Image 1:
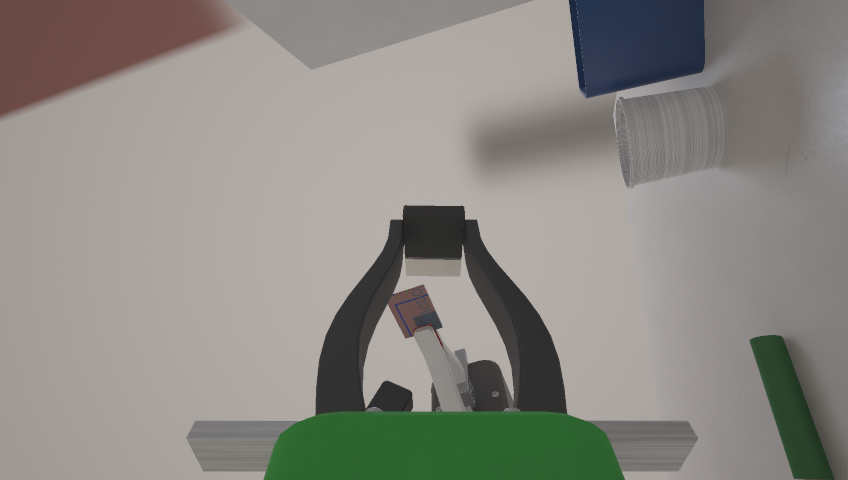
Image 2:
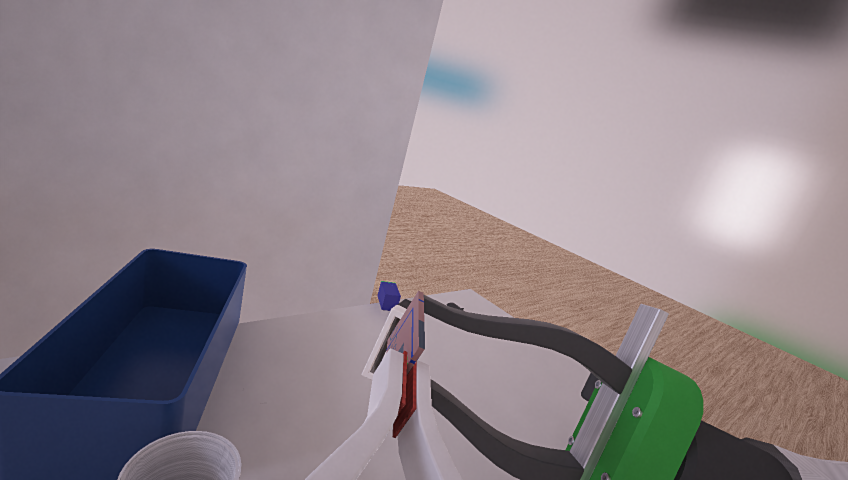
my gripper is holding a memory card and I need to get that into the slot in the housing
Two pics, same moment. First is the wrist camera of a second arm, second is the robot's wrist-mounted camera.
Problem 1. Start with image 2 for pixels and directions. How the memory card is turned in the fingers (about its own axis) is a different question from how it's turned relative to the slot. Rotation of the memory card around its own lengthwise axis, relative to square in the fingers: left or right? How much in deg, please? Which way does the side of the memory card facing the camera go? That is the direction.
0°
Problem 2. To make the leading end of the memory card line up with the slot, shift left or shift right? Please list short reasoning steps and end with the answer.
Leading end at [405, 316], slot at [385, 345]
Gap along the axis ≈ 14.0 mm
Pushed straight in, it lands at [409, 311]
Its miss has a component of 24.2 px right
Scale that way ≈ 2.48 px/mm
Offset = 24.2 / 2.48 = 9.8 mm
Answer: Left
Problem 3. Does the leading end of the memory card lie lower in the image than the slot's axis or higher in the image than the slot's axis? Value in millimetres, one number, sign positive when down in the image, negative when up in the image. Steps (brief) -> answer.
Leading end at [405, 316], slot at [385, 345]
Gap along the axis ≈ 14.0 mm
Pushed straight in, it lands at [409, 311]
Its miss has a component of 34.2 px up in the image
Scale that way ≈ 2.52 px/mm
Offset = 34.2 / 2.52 = 13.6 mm
Answer: -13.6
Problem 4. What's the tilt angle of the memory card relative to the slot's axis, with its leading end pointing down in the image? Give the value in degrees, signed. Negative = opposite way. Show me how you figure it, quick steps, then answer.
Leading end at [405, 316]
20 mm back along its center line: [403, 351]
If it were straight, that would be at [397, 324]
The difference has a component of 27.5 px down in the image
At about 3.17 px/mm, that's 27.5 / 3.17 = 8.7 mm
Its tail end leans asin(8.7 / 20) = 26° that way, so its leading end points up in the image
Answer: -26
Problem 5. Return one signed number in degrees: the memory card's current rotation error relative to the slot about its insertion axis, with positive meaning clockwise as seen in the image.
5
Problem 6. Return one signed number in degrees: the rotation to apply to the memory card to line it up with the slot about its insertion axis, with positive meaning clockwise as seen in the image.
-5
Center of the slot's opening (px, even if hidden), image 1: [433, 271]
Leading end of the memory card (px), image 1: [404, 291]
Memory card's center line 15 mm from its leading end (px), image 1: [413, 311]
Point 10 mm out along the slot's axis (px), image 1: [432, 283]
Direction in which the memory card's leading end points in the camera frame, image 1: [-0.36, -0.83, -0.44]
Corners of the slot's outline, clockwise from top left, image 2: [395, 316], [400, 319], [375, 375], [369, 372]
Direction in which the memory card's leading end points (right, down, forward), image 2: [-0.02, -0.39, 0.92]
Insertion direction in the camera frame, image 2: [0.08, 0.05, 1.00]
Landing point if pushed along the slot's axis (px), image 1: [403, 275]
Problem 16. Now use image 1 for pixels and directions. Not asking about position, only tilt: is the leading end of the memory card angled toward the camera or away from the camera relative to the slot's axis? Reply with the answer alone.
Away
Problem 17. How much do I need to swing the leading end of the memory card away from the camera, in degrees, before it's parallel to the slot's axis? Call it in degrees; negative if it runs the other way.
-17
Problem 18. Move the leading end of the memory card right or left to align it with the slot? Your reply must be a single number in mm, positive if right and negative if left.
16.5
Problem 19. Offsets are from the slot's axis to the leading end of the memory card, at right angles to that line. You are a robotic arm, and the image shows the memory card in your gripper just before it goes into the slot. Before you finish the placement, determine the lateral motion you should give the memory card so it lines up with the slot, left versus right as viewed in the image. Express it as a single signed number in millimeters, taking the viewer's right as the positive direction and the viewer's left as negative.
+16.5 mm
